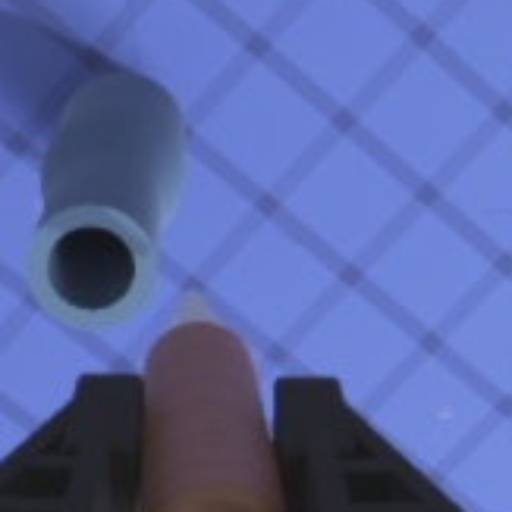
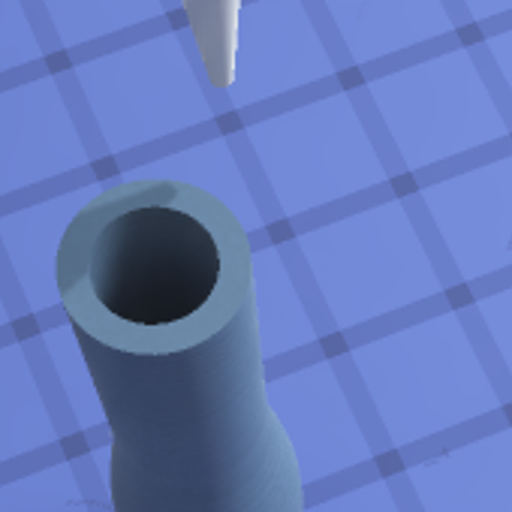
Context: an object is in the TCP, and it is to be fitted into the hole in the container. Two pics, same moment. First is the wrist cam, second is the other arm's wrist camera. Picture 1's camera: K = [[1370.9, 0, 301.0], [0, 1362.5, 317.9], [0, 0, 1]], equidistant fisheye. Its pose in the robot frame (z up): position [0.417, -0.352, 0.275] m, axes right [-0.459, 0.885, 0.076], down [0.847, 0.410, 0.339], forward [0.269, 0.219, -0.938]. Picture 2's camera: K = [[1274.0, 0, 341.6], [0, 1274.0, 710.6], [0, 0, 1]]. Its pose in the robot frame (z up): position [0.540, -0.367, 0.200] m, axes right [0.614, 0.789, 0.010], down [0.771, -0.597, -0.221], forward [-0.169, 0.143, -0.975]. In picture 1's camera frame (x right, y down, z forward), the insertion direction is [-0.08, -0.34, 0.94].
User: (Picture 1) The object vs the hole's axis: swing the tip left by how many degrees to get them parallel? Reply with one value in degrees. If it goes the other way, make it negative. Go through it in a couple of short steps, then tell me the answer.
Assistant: Tip at [191, 297]
50 mm back along its center line: [205, 443]
If it were straight, that would be at [192, 458]
The difference has a component of 11.7 px right
At about 10.01 px/mm, that's 11.7 / 10.01 = 1.2 mm
Its rear end leans asin(1.2 / 50) = 1° that way, so its tip points left
Final answer: -1

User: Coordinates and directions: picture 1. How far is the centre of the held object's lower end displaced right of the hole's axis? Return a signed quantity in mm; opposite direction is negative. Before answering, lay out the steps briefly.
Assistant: Tip at [191, 297], hole at [91, 268]
Gap along the axis ≈ 10.1 mm
Pushed straight in, it lands at [191, 273]
Its miss has a component of 100.7 px right
Scale that way ≈ 7.09 px/mm
Offset = 100.7 / 7.09 = 14.2 mm
Final answer: +14.2

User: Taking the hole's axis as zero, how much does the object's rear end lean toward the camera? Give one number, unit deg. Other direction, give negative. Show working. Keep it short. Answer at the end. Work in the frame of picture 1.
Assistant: Tip at [191, 297]
50 mm back along its center line: [205, 443]
If it were straight, that would be at [192, 458]
The difference has a component of 15.8 px toward the camera
At about 9.01 px/mm, that's 15.8 / 9.01 = 1.8 mm
Its rear end leans asin(1.8 / 50) = 2° that way, so its tip points away from the camera
Final answer: +2
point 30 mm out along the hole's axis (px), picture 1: [73, 344]
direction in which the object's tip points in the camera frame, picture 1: [-0.10, -0.31, 0.95]
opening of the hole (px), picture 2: [153, 265]
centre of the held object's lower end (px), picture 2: [221, 77]
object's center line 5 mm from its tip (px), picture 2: [215, 34]
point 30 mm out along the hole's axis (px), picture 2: [97, 30]
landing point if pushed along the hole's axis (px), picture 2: [230, 151]
